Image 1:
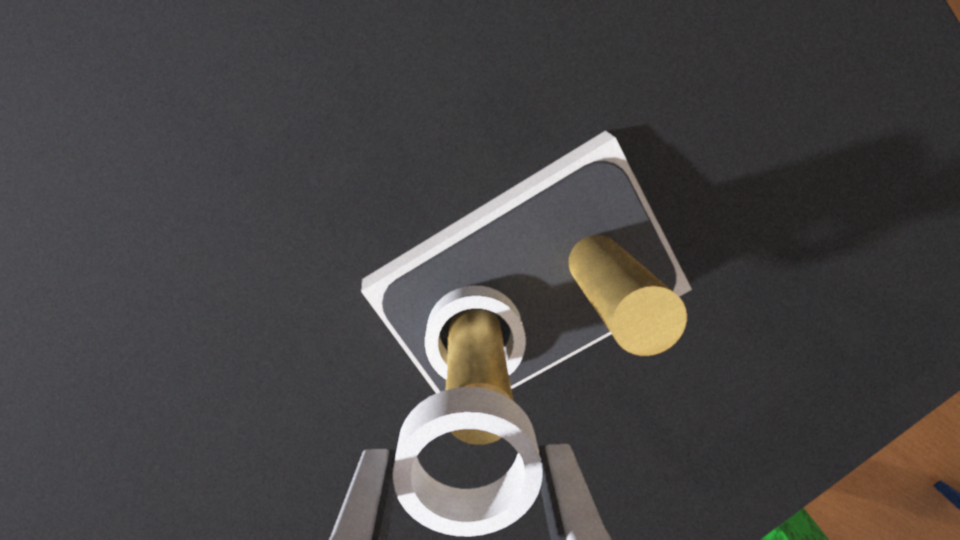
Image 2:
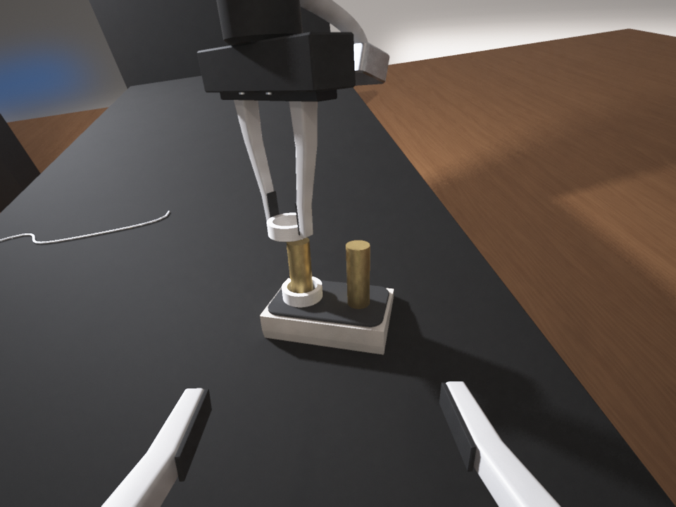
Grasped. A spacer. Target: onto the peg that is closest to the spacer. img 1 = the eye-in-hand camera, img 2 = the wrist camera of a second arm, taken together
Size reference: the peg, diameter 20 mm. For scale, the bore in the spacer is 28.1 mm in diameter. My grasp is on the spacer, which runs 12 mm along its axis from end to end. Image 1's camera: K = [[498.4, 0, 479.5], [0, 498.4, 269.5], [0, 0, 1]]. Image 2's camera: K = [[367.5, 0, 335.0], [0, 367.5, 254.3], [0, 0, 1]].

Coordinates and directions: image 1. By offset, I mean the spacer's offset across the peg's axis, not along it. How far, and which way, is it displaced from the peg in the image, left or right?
4 mm left

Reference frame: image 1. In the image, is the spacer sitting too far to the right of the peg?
No

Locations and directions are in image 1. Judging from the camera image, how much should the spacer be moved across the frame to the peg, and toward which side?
4 mm toward the right

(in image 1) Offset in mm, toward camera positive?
-5 mm

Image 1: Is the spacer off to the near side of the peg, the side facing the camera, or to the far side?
far

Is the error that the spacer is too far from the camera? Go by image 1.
Yes
